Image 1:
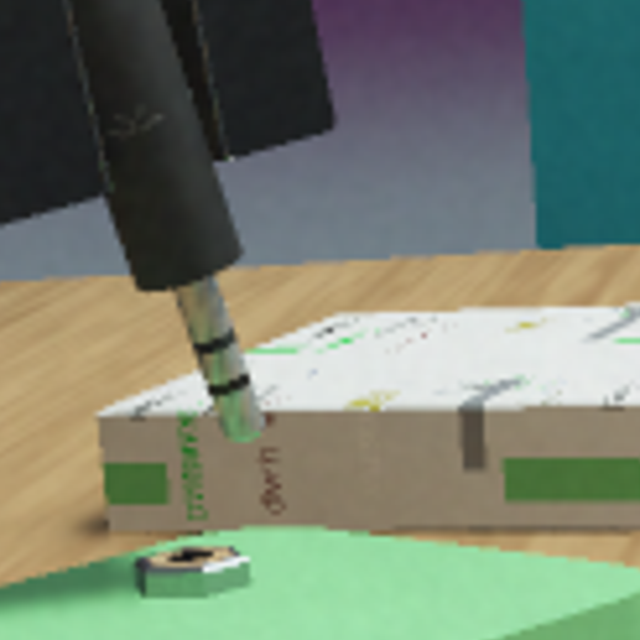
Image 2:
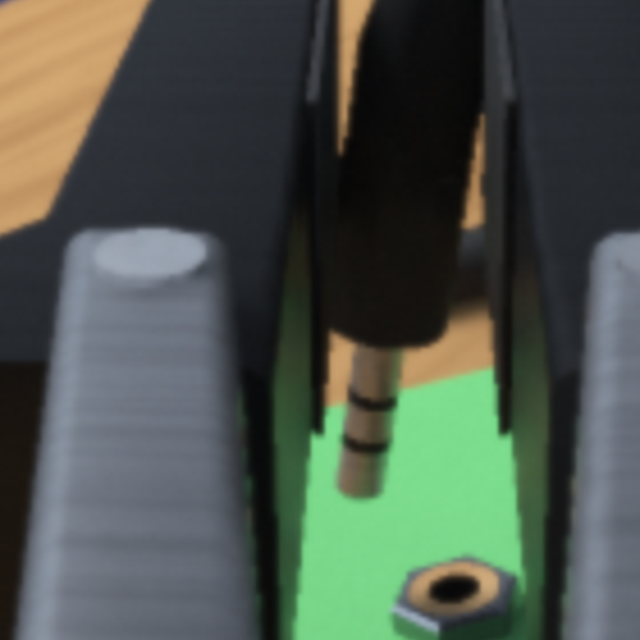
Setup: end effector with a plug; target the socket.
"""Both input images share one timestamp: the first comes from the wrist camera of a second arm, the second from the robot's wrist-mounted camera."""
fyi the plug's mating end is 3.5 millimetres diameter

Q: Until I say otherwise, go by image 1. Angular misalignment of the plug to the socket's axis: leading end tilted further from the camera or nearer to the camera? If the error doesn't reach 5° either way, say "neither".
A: further
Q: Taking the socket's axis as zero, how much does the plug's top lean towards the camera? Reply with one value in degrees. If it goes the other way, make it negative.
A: 8
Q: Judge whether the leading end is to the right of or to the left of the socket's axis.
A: right
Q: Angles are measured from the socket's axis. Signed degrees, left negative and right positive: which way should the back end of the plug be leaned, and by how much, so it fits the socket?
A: +13°
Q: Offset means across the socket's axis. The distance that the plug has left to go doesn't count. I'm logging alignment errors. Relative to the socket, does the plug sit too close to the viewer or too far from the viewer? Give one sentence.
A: It sits too far from the viewer.
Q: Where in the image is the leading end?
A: (247, 436)
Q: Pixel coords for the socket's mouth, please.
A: (190, 557)
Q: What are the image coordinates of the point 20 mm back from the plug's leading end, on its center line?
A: (164, 196)
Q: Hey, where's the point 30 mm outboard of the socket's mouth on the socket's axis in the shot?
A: (151, 170)
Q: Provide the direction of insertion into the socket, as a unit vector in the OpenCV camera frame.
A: [0.08, 0.95, 0.30]
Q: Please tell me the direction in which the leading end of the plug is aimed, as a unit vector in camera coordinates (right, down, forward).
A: [0.30, 0.86, 0.42]
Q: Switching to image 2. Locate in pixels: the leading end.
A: (358, 492)
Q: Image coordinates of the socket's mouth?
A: (453, 588)
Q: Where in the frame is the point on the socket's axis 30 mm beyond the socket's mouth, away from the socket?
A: (395, 223)
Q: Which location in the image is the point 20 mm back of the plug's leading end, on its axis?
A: (395, 242)
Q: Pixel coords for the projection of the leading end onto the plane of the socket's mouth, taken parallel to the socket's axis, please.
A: (376, 591)
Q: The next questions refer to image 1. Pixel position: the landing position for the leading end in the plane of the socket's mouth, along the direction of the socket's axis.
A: (257, 546)
